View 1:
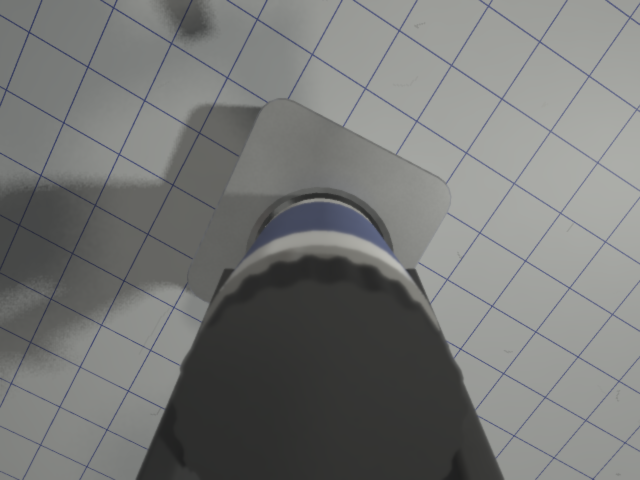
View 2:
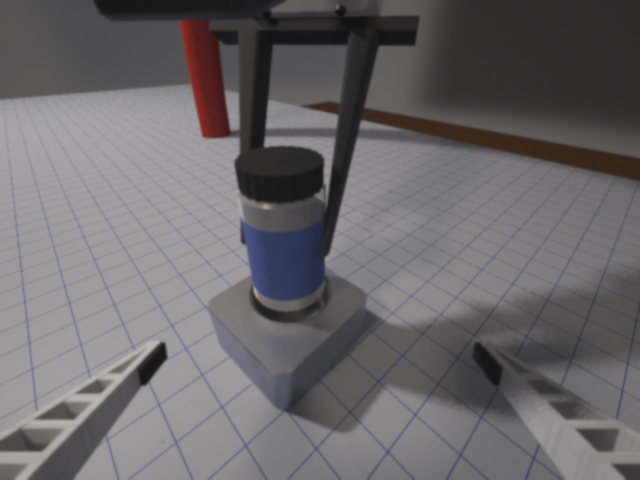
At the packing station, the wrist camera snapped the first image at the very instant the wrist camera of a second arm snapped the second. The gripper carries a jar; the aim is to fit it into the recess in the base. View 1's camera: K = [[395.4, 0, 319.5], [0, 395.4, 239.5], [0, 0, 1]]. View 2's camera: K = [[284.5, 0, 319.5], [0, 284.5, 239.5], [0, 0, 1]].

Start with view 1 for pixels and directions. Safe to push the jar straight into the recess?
Yes. It's lined up and straight, so slide it straight in.
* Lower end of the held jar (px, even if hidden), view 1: (320, 261)
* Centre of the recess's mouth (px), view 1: (319, 261)
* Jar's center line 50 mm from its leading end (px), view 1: (320, 329)
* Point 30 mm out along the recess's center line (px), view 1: (319, 293)
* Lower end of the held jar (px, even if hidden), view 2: (289, 286)
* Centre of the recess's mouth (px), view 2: (291, 290)
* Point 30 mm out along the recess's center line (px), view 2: (288, 250)
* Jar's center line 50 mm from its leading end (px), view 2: (284, 213)
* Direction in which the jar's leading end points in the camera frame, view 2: [0.00, 0.82, 0.57]
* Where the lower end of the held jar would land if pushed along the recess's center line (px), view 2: (290, 291)
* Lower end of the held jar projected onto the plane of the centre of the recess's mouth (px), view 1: (320, 257)
